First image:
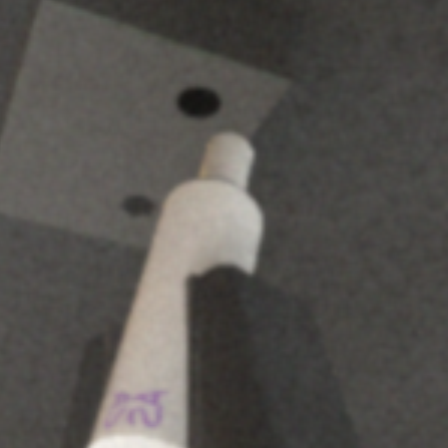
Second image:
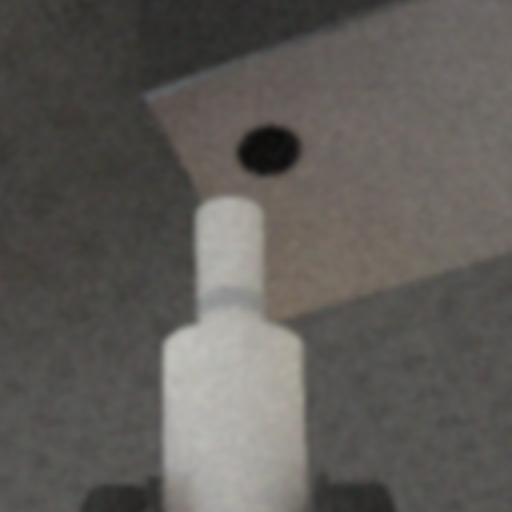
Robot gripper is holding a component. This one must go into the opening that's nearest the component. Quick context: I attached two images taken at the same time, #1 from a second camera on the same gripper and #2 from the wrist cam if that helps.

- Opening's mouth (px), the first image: [198, 103]
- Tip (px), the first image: [230, 151]
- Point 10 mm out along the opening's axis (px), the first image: [197, 165]
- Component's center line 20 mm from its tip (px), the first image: [200, 266]
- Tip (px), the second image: [229, 214]
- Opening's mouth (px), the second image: [269, 151]
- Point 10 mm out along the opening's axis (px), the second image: [277, 235]
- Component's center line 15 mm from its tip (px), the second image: [233, 381]
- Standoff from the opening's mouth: 9 mm
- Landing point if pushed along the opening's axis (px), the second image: [223, 137]
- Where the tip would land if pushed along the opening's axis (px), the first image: [230, 94]
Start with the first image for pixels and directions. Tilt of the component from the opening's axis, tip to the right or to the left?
Right
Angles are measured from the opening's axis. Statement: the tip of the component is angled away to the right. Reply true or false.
true
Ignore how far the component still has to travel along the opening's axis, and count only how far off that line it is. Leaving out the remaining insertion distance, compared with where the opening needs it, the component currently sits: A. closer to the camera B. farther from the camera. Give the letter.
A
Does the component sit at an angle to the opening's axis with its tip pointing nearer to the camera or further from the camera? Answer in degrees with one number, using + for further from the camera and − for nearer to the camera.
12
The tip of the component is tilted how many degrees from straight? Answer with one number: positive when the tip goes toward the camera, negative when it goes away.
-12°
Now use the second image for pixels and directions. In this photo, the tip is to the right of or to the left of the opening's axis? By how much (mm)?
4 mm left
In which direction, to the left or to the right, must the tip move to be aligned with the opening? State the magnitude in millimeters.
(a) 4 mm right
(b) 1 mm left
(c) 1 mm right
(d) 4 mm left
a
